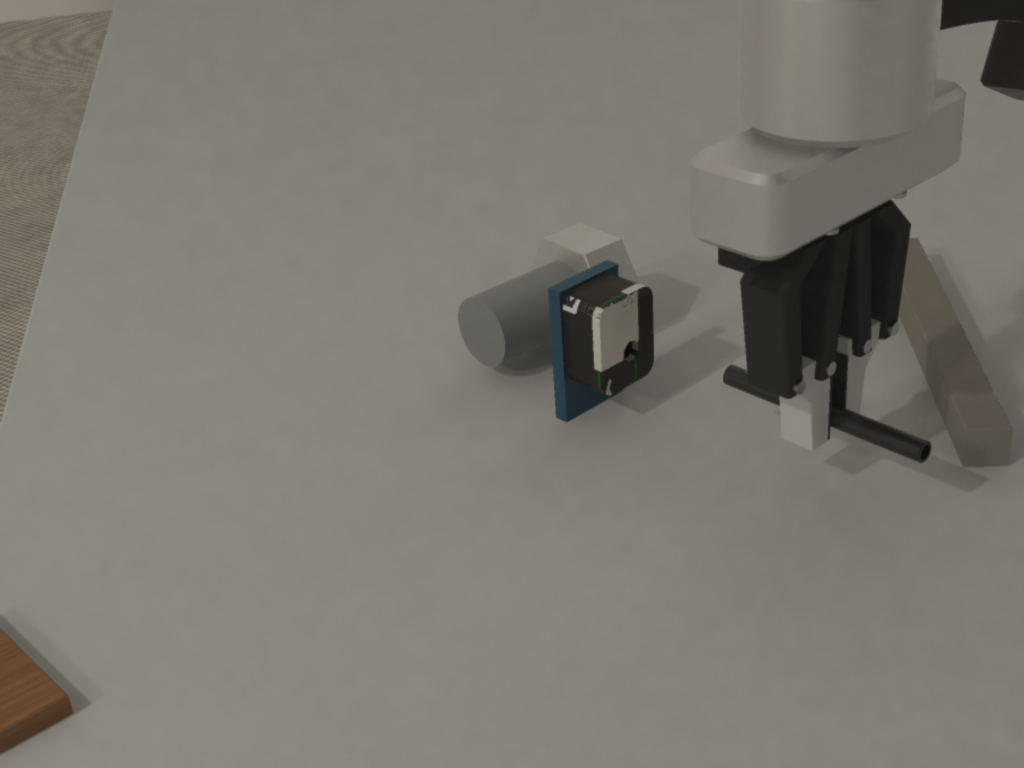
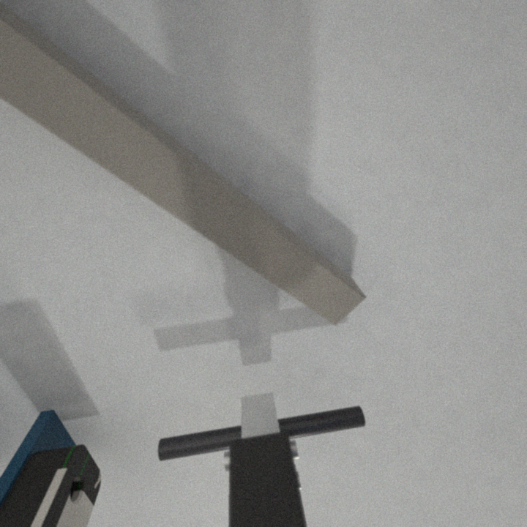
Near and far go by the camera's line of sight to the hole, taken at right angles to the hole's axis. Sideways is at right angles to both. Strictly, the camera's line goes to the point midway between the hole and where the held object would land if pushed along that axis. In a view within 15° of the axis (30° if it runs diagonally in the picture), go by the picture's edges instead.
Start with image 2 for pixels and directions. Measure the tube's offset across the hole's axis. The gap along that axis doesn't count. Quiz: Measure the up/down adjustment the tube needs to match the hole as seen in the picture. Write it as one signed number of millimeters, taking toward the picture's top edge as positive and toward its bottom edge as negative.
-8 mm

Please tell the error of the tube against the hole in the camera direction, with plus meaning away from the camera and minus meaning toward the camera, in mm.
-9 mm
